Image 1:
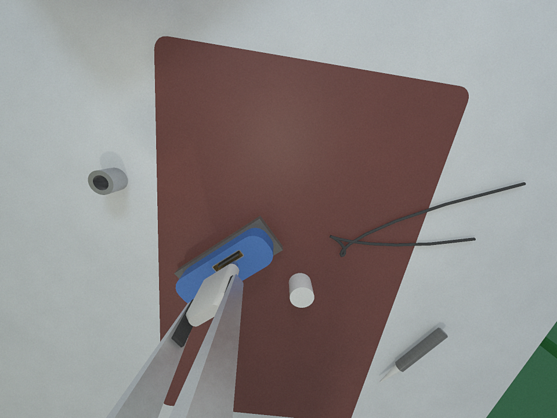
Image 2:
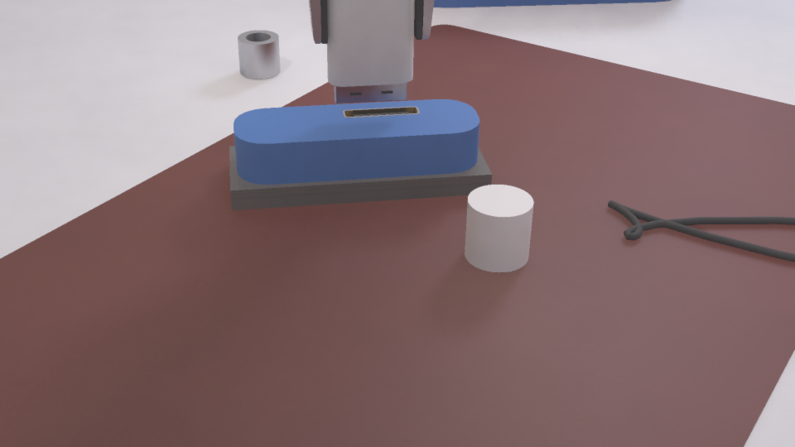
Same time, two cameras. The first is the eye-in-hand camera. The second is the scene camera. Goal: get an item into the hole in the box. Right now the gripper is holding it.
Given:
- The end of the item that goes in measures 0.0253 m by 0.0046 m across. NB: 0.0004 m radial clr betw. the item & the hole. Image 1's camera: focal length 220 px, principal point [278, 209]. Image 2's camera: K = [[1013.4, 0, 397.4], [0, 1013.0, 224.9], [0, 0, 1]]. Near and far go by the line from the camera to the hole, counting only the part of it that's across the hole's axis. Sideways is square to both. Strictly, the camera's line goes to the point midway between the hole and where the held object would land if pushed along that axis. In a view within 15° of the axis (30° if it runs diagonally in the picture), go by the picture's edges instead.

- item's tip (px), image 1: [223, 270]
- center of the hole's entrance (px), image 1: [227, 261]
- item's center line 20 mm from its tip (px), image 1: [216, 287]
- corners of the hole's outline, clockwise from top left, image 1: [212, 267], [239, 250], [243, 255], [216, 271]
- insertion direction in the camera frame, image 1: [0.00, -0.30, 0.95]
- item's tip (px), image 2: [370, 99]
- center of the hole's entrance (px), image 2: [381, 112]
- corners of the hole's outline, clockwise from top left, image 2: [344, 110], [415, 107], [418, 113], [346, 117]
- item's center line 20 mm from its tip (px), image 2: [370, 46]
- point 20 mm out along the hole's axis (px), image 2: [381, 59]
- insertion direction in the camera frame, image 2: [-0.01, 0.86, 0.52]
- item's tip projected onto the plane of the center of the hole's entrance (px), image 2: [370, 115]
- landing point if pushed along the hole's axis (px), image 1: [225, 266]

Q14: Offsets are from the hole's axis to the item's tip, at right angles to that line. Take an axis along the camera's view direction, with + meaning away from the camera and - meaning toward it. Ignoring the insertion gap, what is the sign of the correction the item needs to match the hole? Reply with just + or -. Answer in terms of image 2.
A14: +

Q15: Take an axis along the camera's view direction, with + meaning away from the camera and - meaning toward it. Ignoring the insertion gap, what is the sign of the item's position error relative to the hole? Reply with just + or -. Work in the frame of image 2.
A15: -

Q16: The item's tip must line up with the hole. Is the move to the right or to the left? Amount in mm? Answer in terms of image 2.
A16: 3.8 mm right

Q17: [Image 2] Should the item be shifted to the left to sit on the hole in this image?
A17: No

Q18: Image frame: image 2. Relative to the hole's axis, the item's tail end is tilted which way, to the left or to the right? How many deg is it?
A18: 0°
